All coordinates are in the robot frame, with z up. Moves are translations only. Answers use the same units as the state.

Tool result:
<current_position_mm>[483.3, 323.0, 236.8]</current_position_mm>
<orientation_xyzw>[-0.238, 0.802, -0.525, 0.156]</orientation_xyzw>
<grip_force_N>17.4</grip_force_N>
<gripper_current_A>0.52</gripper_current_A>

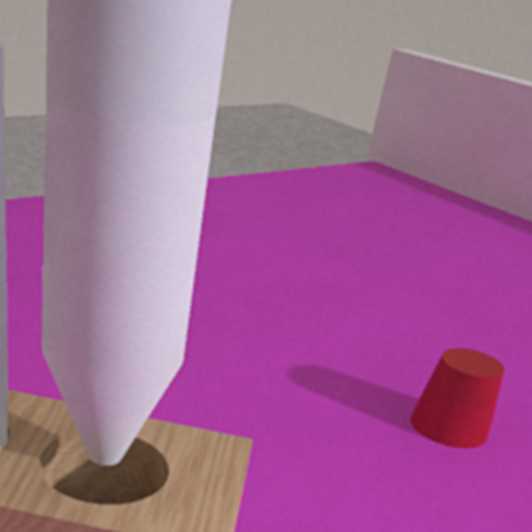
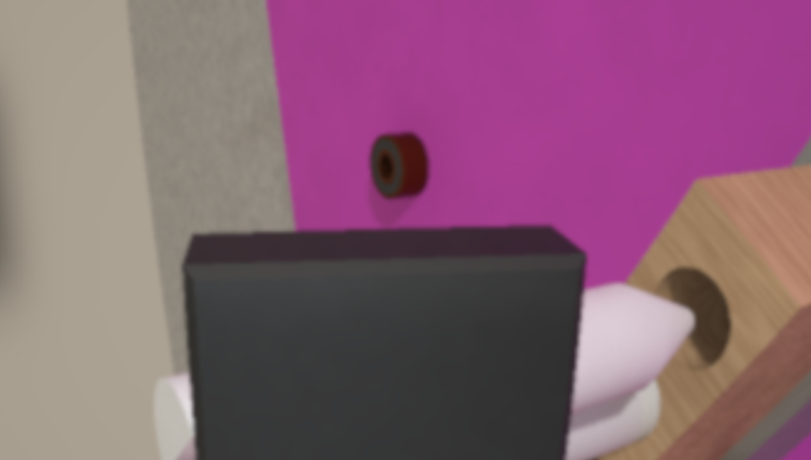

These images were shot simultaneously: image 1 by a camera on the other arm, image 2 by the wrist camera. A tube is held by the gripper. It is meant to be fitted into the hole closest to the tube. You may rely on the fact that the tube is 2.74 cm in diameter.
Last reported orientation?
[-0.238, 0.802, -0.525, 0.156]
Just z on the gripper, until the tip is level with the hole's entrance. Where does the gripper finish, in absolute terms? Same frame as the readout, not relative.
[483.3, 323.0, 234.4]
